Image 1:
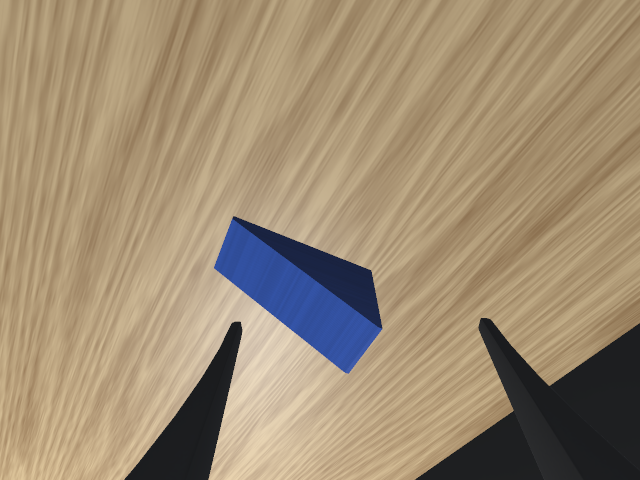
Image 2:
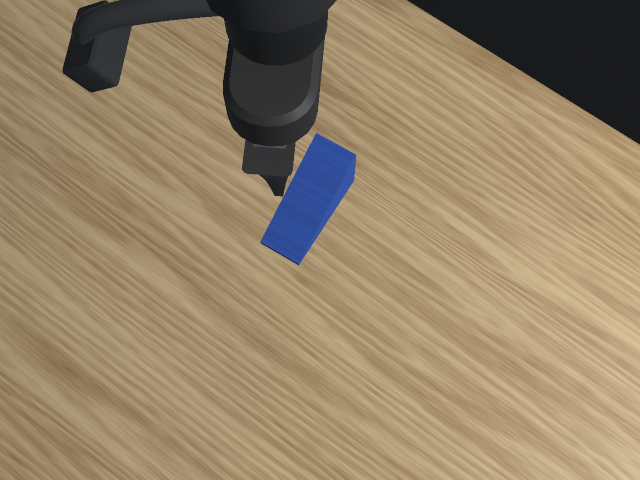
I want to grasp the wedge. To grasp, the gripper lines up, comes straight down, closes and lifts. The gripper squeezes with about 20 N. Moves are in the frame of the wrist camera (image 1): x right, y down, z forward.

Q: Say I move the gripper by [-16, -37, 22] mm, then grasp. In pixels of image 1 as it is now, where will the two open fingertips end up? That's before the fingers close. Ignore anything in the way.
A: [216, 225] and [418, 220]

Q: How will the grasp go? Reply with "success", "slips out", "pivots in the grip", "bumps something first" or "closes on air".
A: closes on air
